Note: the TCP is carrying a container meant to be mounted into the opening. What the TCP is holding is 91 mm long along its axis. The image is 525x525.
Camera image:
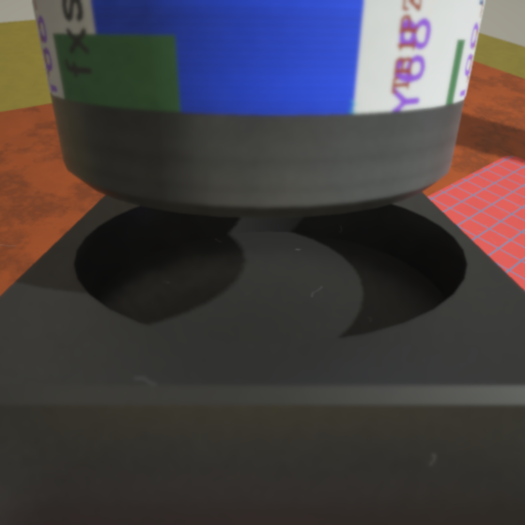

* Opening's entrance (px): [269, 237]
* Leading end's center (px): [258, 160]
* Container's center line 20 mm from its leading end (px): [259, 28]
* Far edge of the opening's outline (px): [268, 186]
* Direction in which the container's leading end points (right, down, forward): [-0.01, 0.88, 0.48]
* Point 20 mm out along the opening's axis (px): [270, 123]
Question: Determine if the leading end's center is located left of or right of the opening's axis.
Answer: Left
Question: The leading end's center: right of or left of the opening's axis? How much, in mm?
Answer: Left, 2.0 mm
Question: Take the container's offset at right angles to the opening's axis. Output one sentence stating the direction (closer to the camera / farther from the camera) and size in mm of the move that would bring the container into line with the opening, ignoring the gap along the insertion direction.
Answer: Move it 1.6 mm closer to the camera.
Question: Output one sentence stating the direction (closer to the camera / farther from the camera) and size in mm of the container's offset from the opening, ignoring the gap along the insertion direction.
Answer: The container is 1.6 mm farther from the camera.
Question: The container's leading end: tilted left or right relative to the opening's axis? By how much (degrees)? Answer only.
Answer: Left, 1 degree
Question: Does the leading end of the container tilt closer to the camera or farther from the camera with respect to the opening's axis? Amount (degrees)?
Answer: 0 degrees
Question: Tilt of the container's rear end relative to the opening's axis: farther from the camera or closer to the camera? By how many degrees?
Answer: 0 degrees
